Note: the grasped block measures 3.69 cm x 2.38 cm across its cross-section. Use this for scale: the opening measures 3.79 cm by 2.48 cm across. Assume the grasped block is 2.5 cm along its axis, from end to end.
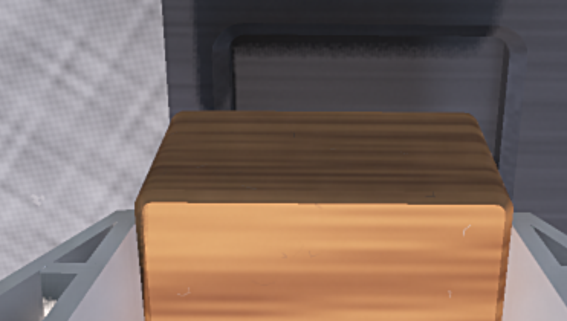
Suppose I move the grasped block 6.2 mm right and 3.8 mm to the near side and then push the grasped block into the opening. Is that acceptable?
Yes. It's already straight, so go ahead.
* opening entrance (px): (367, 128)
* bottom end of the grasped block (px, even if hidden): (324, 199)
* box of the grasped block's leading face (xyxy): [178, 115, 470, 276]
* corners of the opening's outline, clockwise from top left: (226, 37), (514, 40), (497, 210), (232, 208)
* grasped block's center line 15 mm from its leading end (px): (323, 256)
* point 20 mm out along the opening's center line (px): (374, 187)
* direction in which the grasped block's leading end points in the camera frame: [0.00, -0.43, 0.90]
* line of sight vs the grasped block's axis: 25°
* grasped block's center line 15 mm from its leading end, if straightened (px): (323, 255)
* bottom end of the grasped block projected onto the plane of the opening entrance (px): (324, 155)
